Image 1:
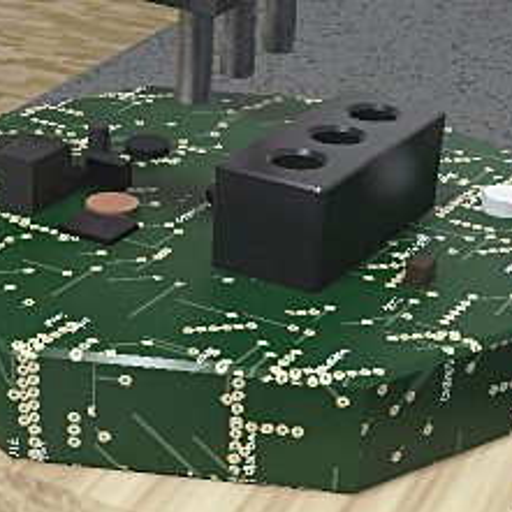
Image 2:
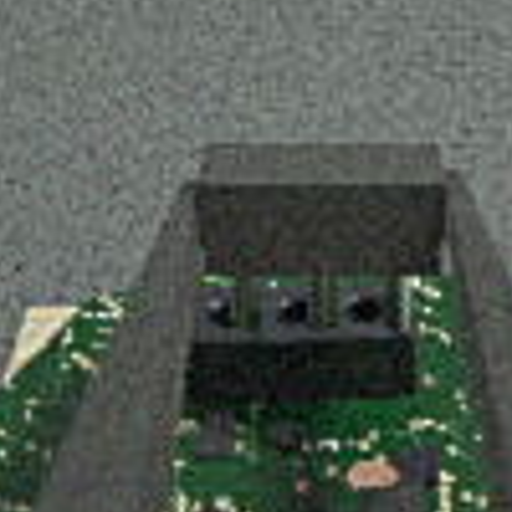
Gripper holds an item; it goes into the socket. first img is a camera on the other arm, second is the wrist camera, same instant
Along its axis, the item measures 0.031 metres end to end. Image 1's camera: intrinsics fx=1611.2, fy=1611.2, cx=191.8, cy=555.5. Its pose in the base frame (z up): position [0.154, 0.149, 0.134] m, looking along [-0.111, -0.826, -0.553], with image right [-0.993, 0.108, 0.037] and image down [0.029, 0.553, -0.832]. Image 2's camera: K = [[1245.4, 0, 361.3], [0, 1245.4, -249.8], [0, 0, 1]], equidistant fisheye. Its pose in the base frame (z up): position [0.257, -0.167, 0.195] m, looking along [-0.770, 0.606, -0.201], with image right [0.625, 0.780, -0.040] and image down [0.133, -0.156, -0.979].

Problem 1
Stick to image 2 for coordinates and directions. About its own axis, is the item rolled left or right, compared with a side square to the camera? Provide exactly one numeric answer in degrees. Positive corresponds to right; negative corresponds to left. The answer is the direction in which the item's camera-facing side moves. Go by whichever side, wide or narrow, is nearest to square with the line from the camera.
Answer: 0
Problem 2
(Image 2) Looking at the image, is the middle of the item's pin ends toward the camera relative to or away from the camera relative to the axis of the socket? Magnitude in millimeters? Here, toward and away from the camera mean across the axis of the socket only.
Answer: toward, 14.0 mm
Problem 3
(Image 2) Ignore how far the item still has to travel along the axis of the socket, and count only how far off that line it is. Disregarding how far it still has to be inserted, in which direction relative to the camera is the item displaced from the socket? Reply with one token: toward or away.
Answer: toward
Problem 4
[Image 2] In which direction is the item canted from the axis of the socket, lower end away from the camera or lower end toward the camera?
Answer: toward
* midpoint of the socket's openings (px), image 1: (336, 134)
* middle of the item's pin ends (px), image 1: (236, 72)
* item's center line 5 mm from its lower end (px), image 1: (239, 36)
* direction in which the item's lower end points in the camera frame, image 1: [-0.04, 0.80, 0.60]
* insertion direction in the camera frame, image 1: [-0.04, 0.83, 0.55]
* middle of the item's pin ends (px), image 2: (322, 324)
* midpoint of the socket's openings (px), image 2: (296, 310)
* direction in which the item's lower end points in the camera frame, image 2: [-0.01, 0.99, 0.17]
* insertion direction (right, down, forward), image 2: [0.04, 0.98, 0.20]
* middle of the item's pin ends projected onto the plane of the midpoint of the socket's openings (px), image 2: (325, 358)
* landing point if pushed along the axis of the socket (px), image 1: (234, 124)
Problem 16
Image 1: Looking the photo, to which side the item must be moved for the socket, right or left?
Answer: Right
